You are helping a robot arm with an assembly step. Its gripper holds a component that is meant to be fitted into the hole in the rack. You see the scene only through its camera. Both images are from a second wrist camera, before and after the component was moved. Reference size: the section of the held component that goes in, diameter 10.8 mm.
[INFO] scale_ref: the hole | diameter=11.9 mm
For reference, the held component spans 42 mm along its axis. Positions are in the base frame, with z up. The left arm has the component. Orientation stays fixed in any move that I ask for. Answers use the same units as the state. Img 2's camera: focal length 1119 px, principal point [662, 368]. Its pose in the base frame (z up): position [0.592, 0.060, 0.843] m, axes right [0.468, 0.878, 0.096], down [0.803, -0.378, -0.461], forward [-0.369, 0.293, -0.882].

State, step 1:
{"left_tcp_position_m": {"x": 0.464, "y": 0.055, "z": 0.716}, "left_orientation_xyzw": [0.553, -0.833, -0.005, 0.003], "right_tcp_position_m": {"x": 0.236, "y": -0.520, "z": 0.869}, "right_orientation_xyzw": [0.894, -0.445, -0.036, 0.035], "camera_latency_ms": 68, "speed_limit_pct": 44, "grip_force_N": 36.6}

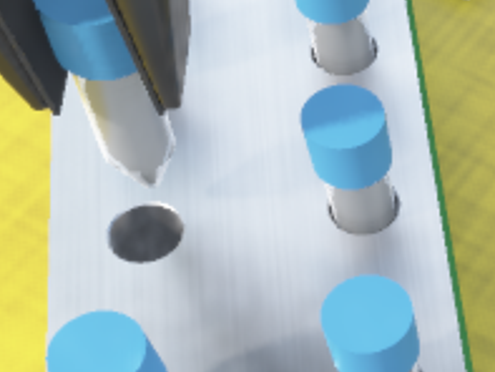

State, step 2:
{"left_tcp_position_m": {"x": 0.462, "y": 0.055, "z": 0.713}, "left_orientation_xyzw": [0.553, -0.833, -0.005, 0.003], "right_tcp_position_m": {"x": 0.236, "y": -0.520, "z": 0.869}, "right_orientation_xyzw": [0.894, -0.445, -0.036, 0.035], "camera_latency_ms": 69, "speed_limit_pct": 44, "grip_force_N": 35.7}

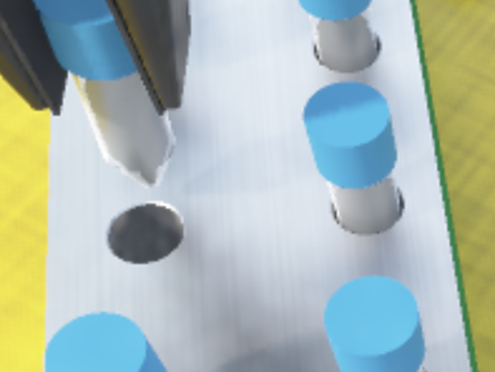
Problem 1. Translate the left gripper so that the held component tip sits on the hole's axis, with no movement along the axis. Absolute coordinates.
{"x": 0.468, "y": 0.051, "z": 0.713}
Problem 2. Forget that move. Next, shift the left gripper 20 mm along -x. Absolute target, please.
{"x": 0.442, "y": 0.055, "z": 0.713}
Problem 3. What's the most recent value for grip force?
35.7 N
